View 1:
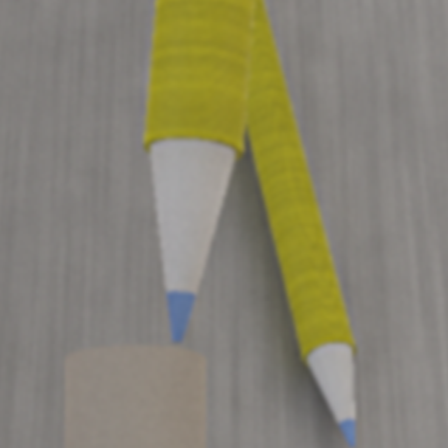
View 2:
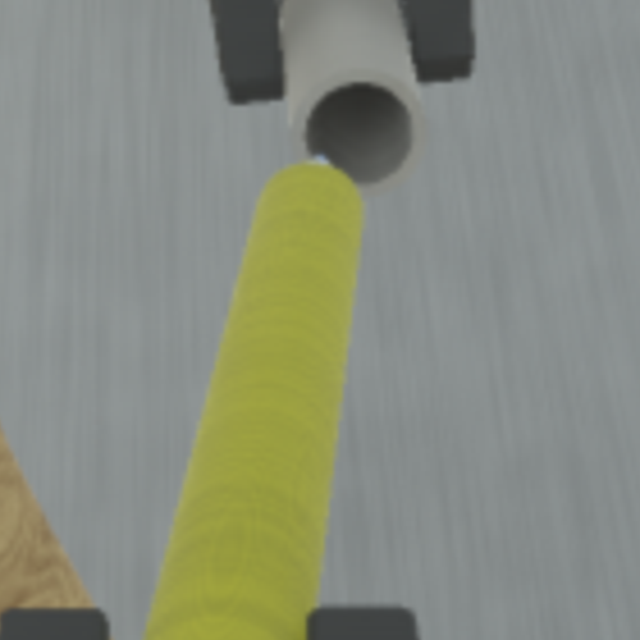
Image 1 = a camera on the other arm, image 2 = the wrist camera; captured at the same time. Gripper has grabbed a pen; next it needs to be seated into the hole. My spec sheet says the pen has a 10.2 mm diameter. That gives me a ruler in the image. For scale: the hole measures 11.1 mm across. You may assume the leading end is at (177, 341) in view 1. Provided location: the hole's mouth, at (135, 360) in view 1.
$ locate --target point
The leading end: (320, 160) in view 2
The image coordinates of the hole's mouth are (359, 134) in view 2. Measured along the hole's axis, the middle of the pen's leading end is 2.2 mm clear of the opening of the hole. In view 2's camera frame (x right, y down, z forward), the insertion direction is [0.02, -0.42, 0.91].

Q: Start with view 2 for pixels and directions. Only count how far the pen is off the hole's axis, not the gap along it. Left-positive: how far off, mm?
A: 4.3 mm

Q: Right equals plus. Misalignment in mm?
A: -4.3 mm

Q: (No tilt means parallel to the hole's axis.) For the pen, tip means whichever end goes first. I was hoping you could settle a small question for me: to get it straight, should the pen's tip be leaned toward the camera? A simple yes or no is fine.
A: Yes

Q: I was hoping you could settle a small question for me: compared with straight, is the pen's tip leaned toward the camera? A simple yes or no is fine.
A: No

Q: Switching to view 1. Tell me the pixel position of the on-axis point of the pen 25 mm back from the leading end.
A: (197, 100)

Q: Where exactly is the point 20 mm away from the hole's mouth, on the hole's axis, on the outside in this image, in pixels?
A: (135, 167)

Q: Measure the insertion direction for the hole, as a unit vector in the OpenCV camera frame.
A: [0.00, 0.98, -0.18]

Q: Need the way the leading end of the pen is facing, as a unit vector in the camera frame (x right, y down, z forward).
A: [-0.08, 0.99, -0.10]

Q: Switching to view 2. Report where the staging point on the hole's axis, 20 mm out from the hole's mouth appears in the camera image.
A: (371, 201)

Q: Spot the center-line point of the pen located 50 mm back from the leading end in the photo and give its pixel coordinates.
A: (290, 315)

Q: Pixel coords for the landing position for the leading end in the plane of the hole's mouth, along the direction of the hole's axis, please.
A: (319, 153)

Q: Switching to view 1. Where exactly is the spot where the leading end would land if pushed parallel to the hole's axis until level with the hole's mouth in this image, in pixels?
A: (177, 363)

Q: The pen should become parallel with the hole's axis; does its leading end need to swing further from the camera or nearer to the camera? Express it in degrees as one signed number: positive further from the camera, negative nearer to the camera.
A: -5

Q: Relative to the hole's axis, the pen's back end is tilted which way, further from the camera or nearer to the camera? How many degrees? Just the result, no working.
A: Nearer, 5°
